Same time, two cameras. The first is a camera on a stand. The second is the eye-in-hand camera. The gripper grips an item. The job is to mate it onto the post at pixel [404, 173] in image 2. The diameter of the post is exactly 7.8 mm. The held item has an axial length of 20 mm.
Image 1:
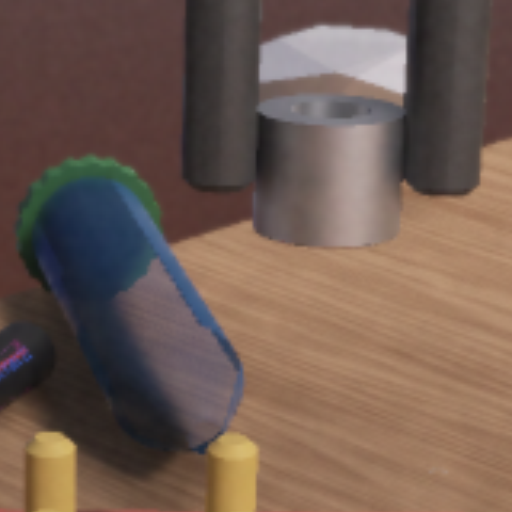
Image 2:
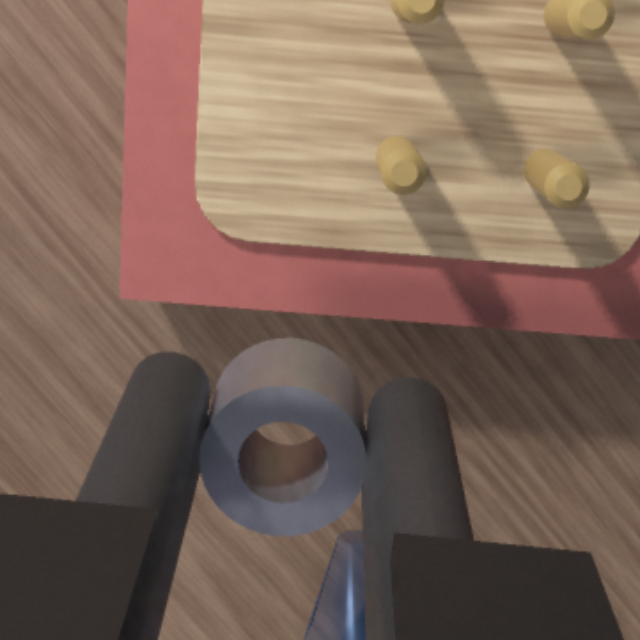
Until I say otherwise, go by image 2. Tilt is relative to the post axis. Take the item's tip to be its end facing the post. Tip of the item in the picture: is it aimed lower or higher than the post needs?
higher
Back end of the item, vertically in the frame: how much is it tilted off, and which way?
4°, down
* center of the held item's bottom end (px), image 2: (288, 407)
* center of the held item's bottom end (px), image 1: (325, 229)
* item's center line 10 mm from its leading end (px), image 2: (286, 434)
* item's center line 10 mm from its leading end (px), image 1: (328, 169)
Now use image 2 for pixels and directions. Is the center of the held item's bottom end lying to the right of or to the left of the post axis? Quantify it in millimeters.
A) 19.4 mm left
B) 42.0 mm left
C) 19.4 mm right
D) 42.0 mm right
A
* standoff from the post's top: 21.7 mm
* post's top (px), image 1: (232, 439)
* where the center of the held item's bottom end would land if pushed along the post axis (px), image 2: (293, 367)
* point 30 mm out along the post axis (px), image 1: (240, 255)
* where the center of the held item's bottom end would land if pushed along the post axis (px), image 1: (319, 352)
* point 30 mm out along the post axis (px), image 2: (417, 200)
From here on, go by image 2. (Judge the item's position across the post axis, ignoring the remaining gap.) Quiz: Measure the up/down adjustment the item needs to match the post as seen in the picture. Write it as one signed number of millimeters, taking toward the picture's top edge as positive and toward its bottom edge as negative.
+34.2 mm
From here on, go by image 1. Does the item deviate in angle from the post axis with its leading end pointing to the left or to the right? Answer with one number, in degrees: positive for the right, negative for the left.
0
